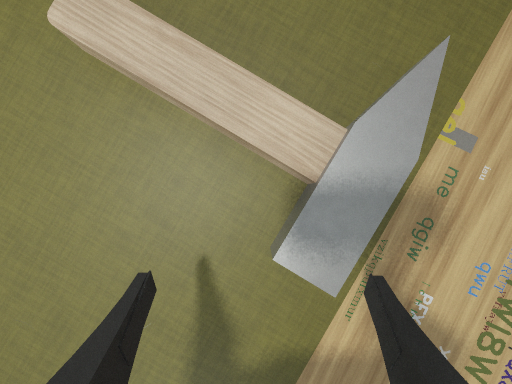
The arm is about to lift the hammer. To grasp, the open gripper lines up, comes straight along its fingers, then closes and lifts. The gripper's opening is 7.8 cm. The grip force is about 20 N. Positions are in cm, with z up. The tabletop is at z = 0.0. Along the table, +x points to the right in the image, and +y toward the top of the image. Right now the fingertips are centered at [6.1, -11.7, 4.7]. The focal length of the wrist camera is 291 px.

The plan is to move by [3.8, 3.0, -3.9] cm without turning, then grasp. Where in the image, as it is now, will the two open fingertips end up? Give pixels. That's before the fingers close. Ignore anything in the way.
[257, 197] and [413, 199]

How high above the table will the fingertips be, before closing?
0.8 cm

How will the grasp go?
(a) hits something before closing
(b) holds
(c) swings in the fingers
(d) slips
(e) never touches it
b
